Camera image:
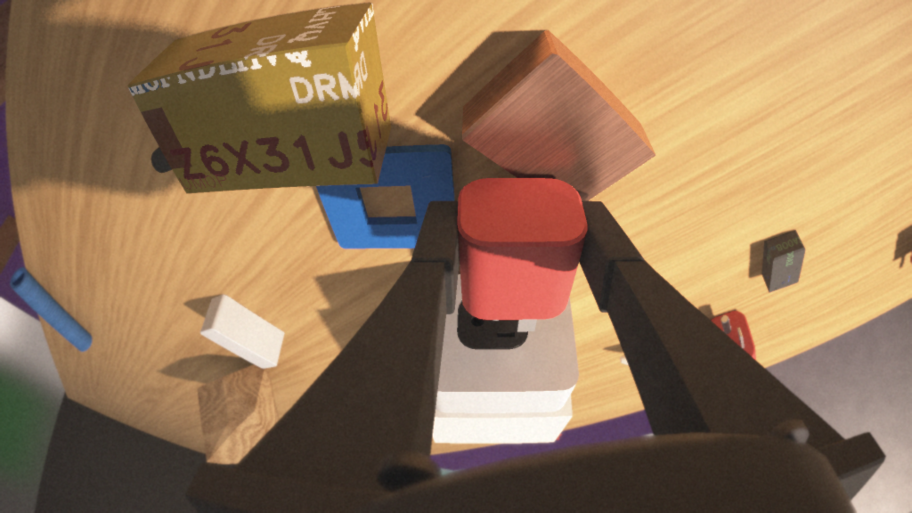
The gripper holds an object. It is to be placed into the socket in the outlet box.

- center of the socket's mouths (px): [492, 320]
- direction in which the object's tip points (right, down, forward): [0.05, 0.65, 0.76]
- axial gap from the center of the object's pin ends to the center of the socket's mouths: 8.3 mm
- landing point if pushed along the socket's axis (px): [509, 326]

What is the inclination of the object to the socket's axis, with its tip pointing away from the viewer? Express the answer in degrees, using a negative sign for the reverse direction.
-3.0

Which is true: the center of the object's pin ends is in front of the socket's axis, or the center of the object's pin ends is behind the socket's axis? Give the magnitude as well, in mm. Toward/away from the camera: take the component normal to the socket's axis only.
2.0 mm in front
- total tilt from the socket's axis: 3.0°
